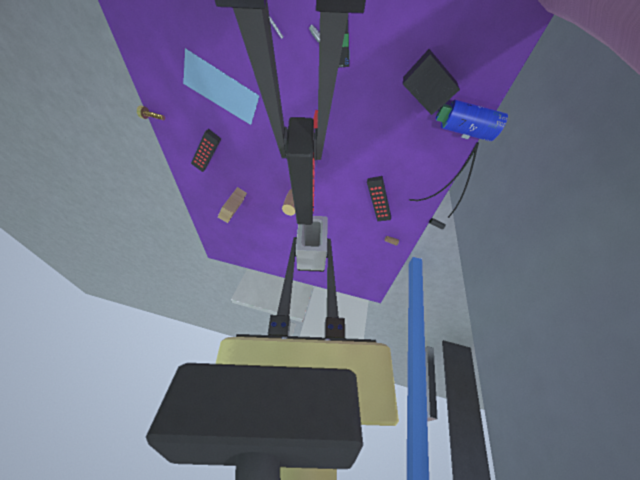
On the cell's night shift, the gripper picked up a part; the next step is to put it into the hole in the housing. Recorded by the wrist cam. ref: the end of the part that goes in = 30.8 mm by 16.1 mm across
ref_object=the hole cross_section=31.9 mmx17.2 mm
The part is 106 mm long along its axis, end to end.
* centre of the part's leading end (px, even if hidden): (305, 211)
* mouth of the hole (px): (312, 232)
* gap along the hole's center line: 0.012 m
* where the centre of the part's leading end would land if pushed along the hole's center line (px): (305, 218)

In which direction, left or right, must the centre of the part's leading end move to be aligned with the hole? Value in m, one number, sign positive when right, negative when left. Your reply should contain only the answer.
0.007

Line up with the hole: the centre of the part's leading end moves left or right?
right

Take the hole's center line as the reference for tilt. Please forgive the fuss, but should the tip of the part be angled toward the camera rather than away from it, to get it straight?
Yes

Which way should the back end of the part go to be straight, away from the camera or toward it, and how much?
Away from the camera, 16 degrees.

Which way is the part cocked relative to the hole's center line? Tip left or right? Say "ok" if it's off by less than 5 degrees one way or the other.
ok

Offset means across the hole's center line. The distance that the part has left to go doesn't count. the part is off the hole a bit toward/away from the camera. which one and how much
away, 18 mm

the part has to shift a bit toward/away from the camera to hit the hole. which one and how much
toward, 18 mm
